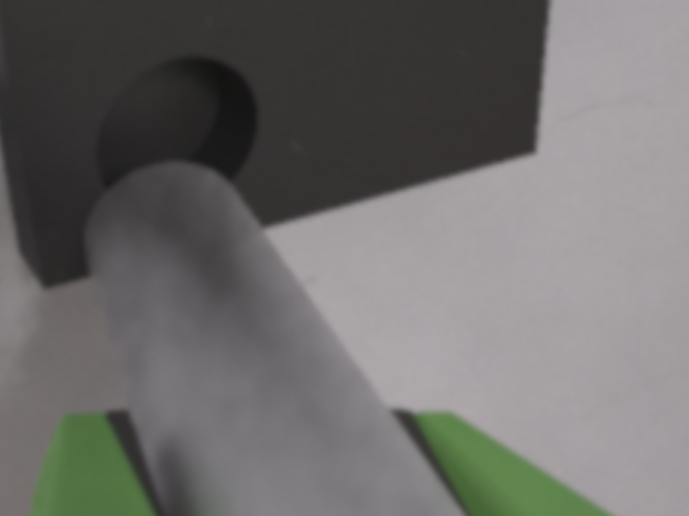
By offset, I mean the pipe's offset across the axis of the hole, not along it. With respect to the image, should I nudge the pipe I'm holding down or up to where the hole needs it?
up
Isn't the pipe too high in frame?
No
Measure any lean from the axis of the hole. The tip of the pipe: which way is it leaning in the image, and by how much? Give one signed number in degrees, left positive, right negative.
-11°
